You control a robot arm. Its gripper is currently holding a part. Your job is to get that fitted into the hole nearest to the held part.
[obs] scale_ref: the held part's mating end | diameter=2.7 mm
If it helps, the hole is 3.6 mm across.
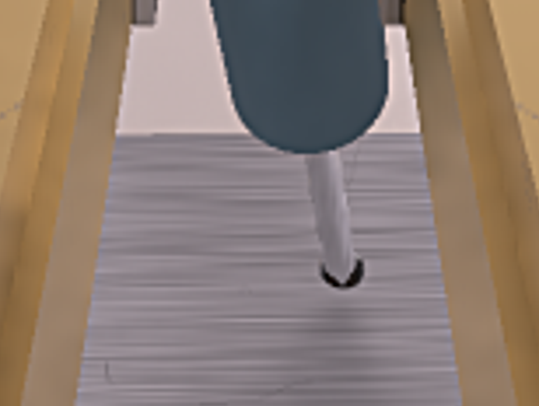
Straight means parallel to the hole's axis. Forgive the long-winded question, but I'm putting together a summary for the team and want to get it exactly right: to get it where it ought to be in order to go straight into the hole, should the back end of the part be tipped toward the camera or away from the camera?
Away

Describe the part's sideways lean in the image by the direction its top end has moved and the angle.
Left, 5°

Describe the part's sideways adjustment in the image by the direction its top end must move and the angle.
Right, 5°

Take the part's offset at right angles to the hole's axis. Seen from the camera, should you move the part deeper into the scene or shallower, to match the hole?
Deeper
